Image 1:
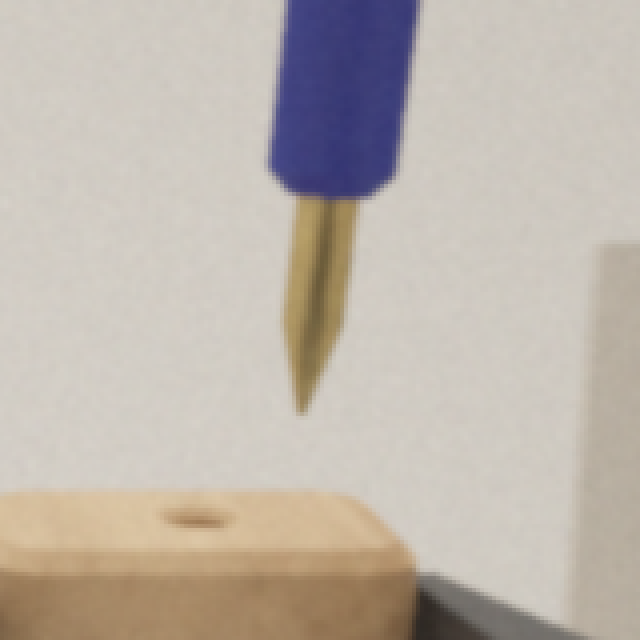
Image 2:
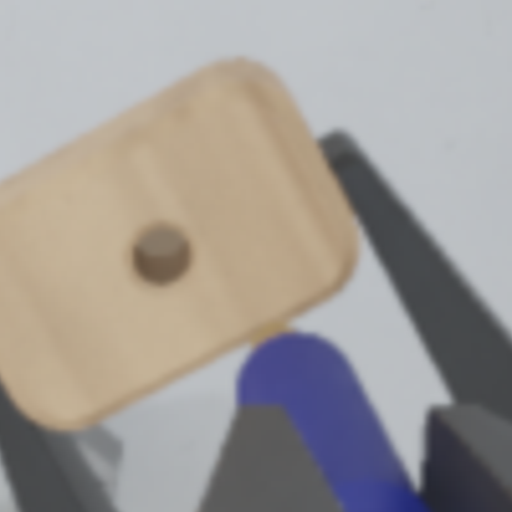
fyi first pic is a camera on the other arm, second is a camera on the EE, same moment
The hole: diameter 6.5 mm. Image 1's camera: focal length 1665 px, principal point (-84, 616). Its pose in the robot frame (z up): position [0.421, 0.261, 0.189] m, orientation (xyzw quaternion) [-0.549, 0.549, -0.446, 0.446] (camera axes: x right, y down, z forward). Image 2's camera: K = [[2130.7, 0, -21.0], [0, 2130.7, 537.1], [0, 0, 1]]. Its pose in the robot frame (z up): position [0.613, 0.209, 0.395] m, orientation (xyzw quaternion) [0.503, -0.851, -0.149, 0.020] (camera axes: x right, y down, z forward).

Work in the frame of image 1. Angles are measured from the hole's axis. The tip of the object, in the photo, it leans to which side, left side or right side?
left

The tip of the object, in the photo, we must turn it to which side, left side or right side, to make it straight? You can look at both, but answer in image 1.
right

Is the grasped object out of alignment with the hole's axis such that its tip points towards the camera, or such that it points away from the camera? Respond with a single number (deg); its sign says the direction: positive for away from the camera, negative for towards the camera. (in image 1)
1

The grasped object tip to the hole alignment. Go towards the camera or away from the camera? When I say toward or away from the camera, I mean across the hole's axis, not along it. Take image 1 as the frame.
Away

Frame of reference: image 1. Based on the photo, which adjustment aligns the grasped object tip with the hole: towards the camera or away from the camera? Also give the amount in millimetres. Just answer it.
Away, 7.3 mm
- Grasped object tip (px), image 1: (300, 415)
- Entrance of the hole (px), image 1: (198, 517)
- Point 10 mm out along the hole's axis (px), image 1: (204, 418)
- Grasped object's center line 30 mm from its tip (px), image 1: (343, 75)
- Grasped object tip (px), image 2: (268, 327)
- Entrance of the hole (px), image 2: (162, 259)
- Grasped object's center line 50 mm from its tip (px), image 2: (339, 493)
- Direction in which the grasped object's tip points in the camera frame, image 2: [0.01, -0.36, 0.93]
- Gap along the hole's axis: 12.0 mm
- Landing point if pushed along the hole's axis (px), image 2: (261, 296)
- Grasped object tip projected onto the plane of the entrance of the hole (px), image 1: (291, 541)

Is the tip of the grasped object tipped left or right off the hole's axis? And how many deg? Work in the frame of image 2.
Left, 3 degrees

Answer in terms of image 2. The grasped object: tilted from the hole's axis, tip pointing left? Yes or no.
Yes
